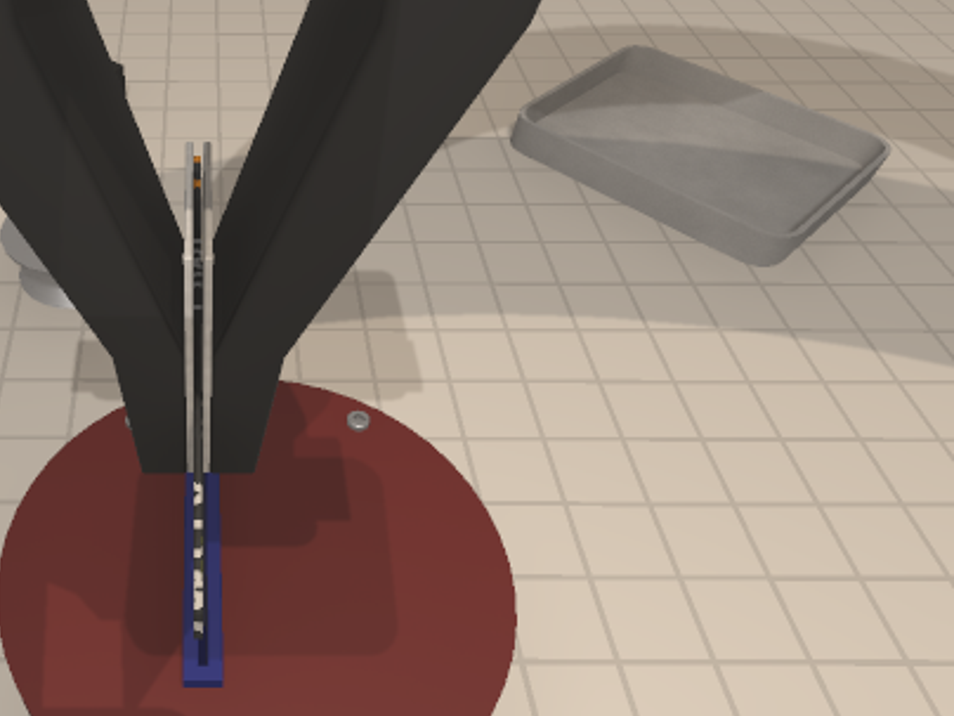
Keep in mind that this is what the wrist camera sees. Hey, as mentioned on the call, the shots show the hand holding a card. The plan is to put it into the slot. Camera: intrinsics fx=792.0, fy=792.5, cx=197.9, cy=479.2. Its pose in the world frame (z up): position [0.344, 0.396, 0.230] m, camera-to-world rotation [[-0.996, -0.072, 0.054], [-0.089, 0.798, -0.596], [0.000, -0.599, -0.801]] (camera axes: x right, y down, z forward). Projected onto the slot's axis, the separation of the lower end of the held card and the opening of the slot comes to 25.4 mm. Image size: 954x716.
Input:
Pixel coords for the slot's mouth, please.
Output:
(202, 556)
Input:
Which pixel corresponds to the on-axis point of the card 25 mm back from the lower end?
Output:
(201, 467)
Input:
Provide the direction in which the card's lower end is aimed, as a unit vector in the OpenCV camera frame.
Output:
[0.01, 0.13, 0.99]
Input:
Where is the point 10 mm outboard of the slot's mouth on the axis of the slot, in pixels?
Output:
(202, 534)
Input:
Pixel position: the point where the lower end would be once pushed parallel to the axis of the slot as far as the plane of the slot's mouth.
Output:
(201, 546)
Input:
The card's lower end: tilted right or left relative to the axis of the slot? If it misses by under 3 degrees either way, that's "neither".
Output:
neither
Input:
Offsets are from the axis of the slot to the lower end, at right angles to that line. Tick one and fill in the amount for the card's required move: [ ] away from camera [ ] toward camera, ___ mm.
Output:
Toward camera, 3.0 mm
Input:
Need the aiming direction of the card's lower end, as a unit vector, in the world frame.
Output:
[0.03, -0.49, -0.87]
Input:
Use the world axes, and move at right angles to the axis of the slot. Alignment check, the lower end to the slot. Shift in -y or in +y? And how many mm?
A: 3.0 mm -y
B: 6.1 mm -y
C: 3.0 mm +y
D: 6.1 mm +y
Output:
C
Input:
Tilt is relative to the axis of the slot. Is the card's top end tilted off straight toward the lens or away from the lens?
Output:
Toward the lens, 29 degrees.
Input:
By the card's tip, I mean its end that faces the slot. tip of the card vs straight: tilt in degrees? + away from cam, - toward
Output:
+29°
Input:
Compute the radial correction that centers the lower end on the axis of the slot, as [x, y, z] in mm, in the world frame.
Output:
[-0.4, 3.0, 0.0]
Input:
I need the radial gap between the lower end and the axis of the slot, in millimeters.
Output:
3.0
